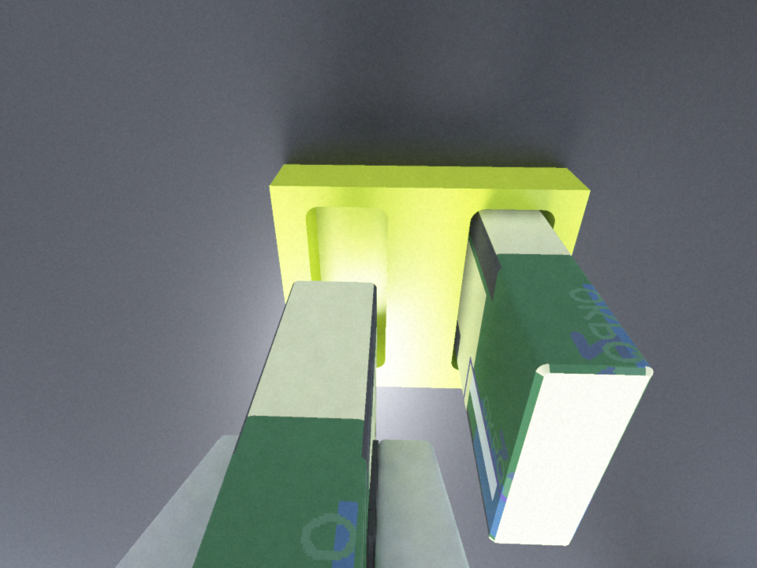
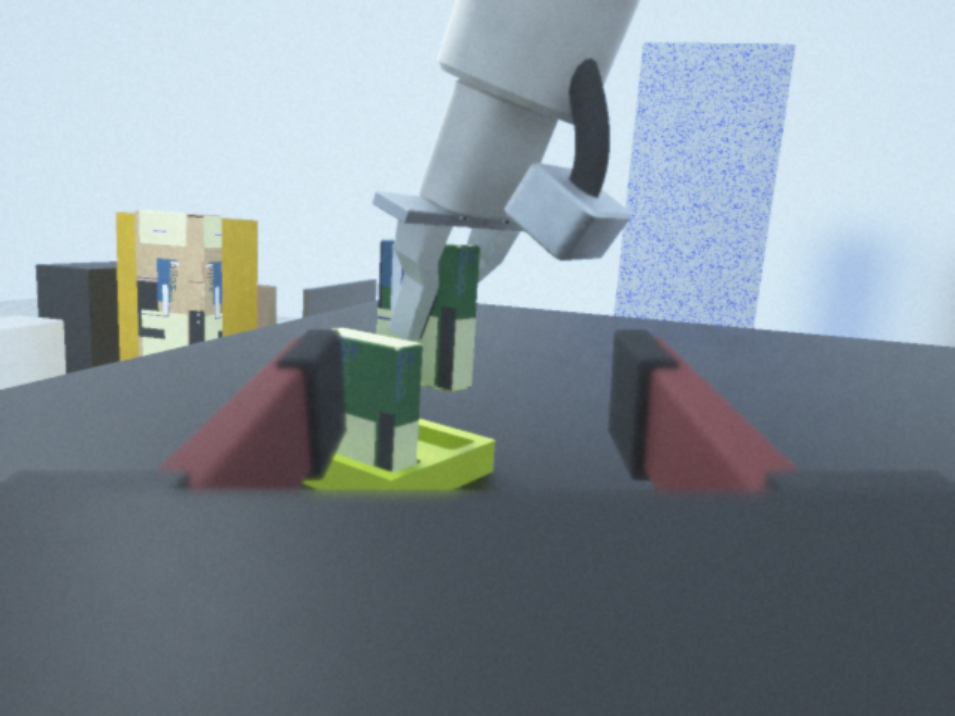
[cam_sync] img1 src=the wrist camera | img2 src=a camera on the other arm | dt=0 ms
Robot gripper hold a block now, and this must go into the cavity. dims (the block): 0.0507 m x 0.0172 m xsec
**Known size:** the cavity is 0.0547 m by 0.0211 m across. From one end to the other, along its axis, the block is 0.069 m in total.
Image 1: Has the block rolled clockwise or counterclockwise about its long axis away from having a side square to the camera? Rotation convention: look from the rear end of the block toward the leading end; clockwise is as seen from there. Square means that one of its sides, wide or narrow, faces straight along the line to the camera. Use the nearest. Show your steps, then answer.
Across its leading end, its midline runs from [307, 368] to [372, 370]
Square to the camera, that would run from [307, 365] to [372, 374]
So it's rolled about 8° counterclockwise
Final answer: counterclockwise
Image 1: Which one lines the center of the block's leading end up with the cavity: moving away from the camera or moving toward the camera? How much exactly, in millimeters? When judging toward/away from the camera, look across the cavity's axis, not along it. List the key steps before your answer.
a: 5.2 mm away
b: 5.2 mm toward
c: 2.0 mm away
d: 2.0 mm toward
Image 1: leading end at [340, 369], cavity at [349, 297]
Image 2: leading end at [422, 380], cavity at [422, 433]
Let g be the gap along the axis, d the offset away from image 1's camera, and s the offset to the right in image 1
s ≈ 0.2 mm
In image 1 it looks 17.2 mm out along the axis: 0.57 g + 0.82 d = 17.2
In image 2 it looks 26.3 mm out along the axis: 0.95 g + 0.22 d - 0.2 s = 26.3
Solving: g = 27.3 mm, d = 2.0 mm
Final answer: d
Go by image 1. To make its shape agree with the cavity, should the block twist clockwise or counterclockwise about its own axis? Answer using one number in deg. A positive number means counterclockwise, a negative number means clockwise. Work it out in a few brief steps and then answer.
Across its leading end, its midline runs from [307, 368] to [372, 370]
Matched to the cavity, that would run from [307, 368] to [372, 370]
So it's rolled about 0°
Final answer: 0
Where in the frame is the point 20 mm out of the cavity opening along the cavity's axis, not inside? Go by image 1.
[342, 343]
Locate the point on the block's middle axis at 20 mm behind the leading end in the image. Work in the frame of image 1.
[329, 442]
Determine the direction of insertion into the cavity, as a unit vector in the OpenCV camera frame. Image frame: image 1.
[0.04, -0.55, 0.83]
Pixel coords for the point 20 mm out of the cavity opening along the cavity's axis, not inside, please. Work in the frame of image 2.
[424, 395]
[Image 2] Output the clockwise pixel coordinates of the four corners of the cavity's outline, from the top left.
[369, 425], [396, 417], [477, 441], [452, 450]
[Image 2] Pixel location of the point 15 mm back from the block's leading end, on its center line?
[423, 351]
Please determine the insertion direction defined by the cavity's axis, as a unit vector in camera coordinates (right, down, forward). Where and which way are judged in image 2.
[-0.07, 0.98, 0.19]
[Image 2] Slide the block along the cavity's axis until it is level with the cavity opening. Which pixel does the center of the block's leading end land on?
[419, 432]
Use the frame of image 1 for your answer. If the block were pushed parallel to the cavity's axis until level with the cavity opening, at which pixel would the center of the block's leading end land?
[349, 302]
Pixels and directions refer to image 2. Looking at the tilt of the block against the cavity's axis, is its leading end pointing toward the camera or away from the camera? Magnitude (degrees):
0°
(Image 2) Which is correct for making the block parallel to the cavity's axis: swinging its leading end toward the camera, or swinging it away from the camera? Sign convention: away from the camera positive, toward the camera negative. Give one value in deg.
0
